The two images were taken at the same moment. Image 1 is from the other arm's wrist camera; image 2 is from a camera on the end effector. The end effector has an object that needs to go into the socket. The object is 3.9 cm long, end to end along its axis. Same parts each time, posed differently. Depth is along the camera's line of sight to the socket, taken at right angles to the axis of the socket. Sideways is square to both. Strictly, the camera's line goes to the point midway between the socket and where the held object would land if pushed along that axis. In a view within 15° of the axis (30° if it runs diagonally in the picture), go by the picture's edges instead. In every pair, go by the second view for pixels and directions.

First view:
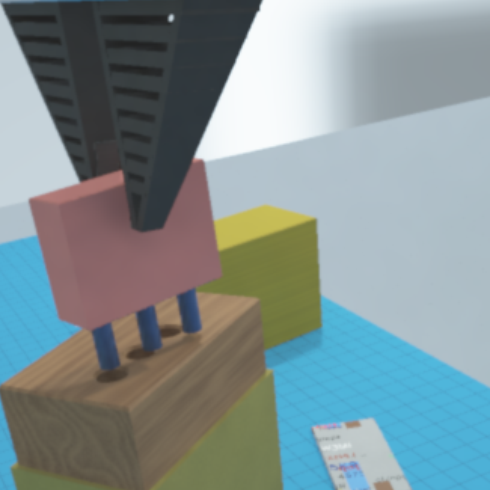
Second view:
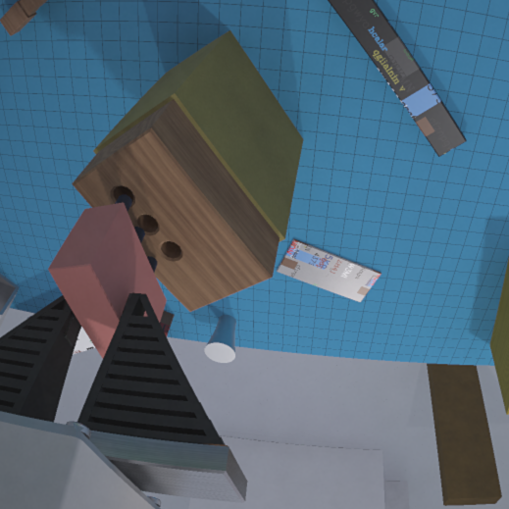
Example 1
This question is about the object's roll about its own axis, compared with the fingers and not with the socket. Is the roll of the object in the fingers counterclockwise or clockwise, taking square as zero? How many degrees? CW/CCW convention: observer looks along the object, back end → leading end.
7 degrees counterclockwise

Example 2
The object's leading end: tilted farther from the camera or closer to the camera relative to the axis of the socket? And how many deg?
3 degrees farther

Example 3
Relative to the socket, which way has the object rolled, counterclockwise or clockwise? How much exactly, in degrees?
22 degrees clockwise

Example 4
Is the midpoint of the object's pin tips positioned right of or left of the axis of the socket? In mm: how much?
1 mm left

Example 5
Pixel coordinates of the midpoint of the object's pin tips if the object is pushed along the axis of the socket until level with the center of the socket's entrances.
[139, 229]

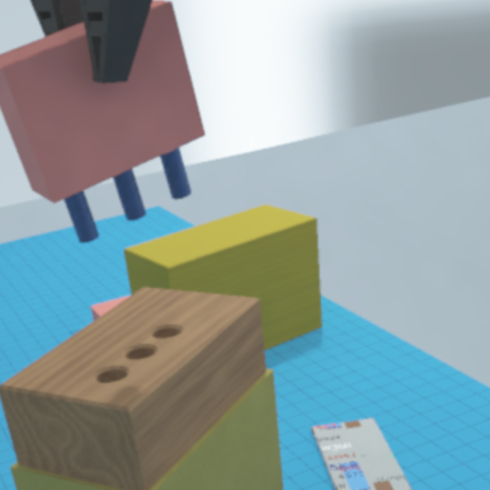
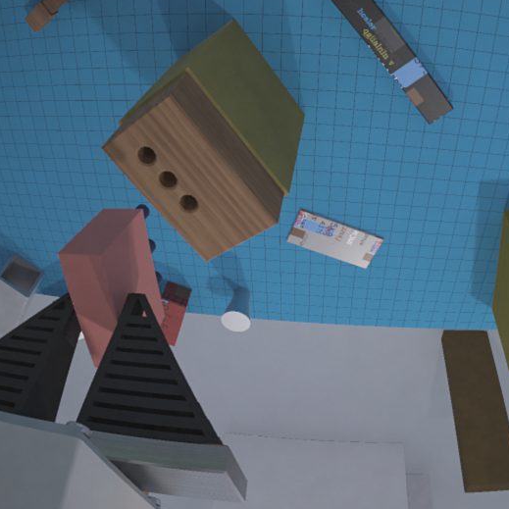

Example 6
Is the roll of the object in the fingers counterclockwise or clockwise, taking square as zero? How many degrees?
0 degrees

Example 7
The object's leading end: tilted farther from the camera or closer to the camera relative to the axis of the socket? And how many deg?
7 degrees farther

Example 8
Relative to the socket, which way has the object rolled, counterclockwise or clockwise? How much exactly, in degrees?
32 degrees clockwise

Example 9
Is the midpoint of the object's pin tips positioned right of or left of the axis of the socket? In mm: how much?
5 mm right

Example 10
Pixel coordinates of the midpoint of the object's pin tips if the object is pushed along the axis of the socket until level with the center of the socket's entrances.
[175, 193]

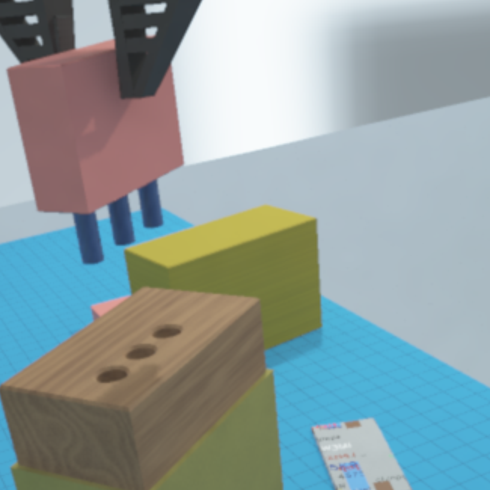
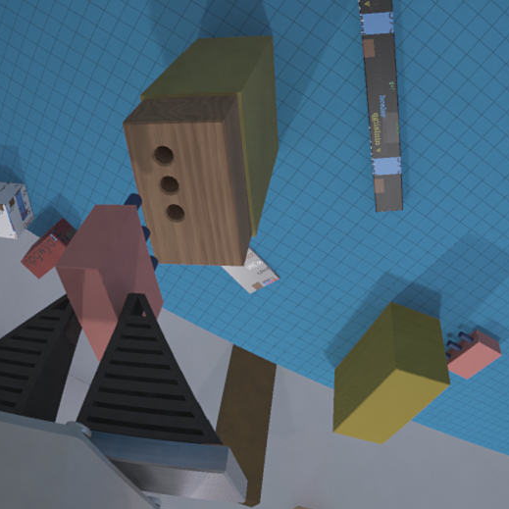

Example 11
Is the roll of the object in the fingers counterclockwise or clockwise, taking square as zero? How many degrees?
1 degree clockwise

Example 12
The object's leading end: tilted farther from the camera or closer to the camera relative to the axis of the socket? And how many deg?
0 degrees

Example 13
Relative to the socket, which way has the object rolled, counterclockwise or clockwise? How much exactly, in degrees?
0 degrees

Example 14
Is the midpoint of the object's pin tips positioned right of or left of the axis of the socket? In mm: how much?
0 mm

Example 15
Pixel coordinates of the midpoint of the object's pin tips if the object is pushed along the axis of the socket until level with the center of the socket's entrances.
[167, 187]
